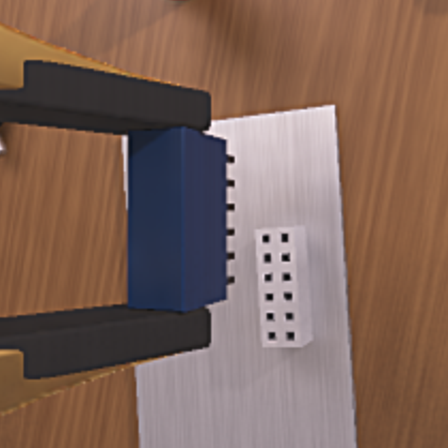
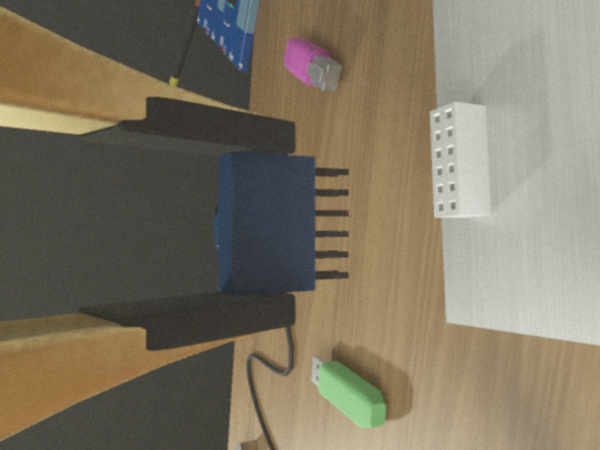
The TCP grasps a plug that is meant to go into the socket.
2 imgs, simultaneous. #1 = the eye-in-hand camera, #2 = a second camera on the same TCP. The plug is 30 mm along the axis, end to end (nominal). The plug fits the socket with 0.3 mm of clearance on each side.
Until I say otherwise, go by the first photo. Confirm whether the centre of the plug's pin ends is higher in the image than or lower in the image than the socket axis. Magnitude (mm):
higher, 17.7 mm

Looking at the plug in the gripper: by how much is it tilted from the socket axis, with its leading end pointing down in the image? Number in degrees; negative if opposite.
0

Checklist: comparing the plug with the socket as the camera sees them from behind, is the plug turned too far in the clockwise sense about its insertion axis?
Yes

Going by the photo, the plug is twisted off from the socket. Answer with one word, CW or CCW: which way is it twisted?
CW
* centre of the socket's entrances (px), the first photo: (277, 287)
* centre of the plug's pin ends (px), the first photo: (220, 219)
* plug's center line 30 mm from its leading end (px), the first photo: (155, 219)
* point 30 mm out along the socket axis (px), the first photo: (235, 300)
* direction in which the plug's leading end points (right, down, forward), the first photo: [0.38, 0.00, 0.93]
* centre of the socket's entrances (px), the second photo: (444, 161)
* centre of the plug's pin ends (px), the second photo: (342, 223)
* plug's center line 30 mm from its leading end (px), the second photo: (226, 223)
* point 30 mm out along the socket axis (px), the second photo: (351, 155)
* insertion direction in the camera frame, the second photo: [0.91, 0.00, 0.42]
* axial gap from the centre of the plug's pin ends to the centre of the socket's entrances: 33.9 mm
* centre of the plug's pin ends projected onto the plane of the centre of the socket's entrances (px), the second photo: (448, 223)
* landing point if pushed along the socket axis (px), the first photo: (270, 219)

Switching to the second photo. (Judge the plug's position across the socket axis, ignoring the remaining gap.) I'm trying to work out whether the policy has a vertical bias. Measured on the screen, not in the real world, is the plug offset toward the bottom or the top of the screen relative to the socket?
Bottom

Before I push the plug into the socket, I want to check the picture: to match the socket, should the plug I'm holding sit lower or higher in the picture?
higher

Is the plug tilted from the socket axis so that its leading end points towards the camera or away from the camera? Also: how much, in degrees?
0°

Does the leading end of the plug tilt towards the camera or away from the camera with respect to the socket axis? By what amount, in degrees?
0°
